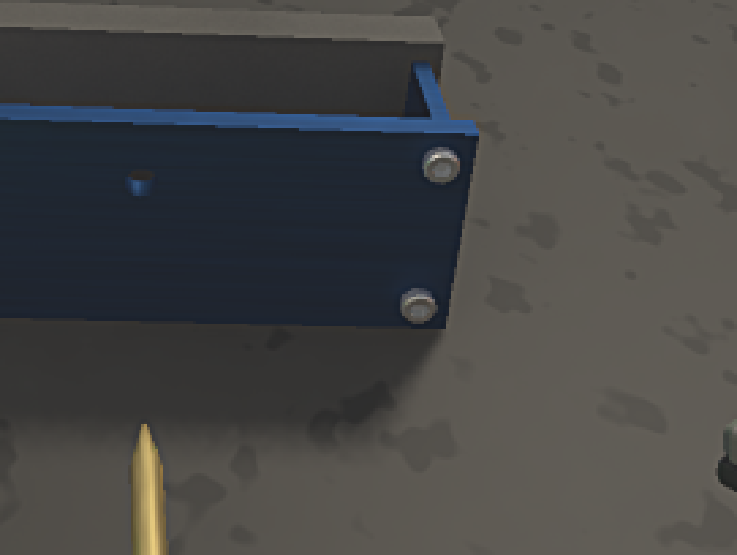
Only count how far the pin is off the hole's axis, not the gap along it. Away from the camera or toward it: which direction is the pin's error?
Away from the camera.
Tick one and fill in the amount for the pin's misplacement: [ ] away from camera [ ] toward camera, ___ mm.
Away from camera, 5.3 mm
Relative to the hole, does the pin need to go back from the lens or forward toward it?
Forward toward the lens, 5.3 mm.
